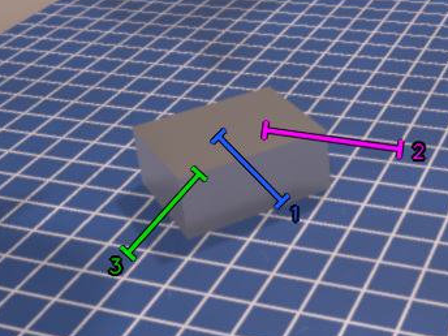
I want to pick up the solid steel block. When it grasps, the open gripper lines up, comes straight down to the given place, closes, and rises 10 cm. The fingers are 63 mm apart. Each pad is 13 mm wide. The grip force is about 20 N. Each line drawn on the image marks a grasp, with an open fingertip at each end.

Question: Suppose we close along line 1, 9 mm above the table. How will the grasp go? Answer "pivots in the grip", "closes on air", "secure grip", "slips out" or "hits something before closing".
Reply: secure grip
